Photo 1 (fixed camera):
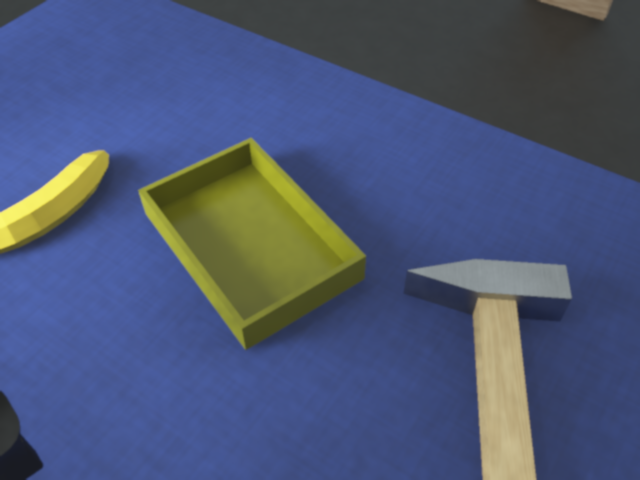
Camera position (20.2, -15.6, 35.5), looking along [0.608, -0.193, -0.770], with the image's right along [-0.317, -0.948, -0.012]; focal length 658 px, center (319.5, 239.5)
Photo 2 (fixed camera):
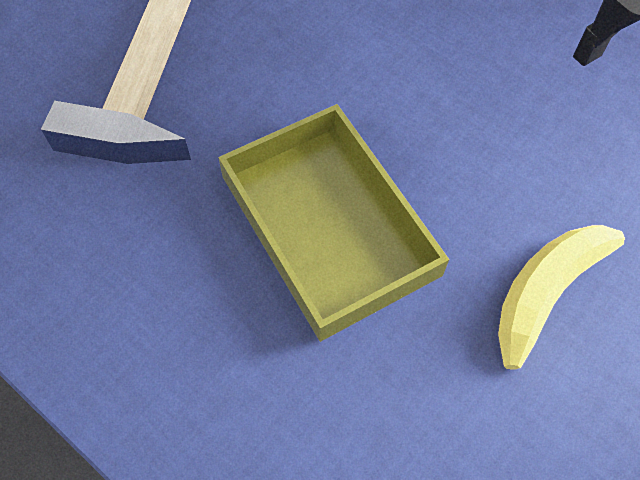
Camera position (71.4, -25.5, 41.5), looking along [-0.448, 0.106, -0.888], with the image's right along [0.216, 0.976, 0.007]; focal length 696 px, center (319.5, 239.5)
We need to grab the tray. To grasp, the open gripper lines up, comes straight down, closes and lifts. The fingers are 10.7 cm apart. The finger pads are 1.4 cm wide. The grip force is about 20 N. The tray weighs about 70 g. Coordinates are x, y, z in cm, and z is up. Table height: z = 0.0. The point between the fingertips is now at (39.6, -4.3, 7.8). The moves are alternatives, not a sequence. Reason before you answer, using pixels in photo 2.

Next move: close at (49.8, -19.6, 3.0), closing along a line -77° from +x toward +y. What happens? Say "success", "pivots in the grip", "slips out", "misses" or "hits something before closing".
Open fingertips: (256, 238) and (406, 176)
Their height above the table: 3.0 cm
Way in: clear.
Between the pads: nothing. They close 0.5 cm short of it.
Answer: misses

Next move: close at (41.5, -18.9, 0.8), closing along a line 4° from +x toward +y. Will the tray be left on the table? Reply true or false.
Open fingertips: (297, 68) and (338, 184)
Their height above the table: 0.8 cm
Way in: clear.
The fingers overlap it by 1.7 cm from their tips.
Width at the pads: 0.7 cm
Once gripped, the pads press on it head-on.
Weight: about 70 g
Center of mass: (329, 219), 7.4 cm horizontally from the middle of where it's gripped
The pads can hold that.
Answer: false

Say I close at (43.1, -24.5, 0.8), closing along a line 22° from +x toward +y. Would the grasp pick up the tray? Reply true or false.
Open fingertips: (205, 105) and (284, 210)
Their height above the table: 0.8 cm
Way in: clear.
The fingers overlap it by 1.7 cm from their tips.
Width at the pads: 0.5 cm
Once gripped, the pads press on it head-on.
Weight: about 70 g
Center of mass: (329, 219), 7.3 cm horizontally from the middle of where it's gripped
The pads can hold that.
Answer: true

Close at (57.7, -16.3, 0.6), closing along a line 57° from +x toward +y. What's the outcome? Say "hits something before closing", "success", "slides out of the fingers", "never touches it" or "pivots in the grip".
Open fingertips: (331, 296) and (495, 354)
Their height above the table: 0.6 cm
Way in: a finger hits the banana at (510, 339).
Answer: hits something before closing
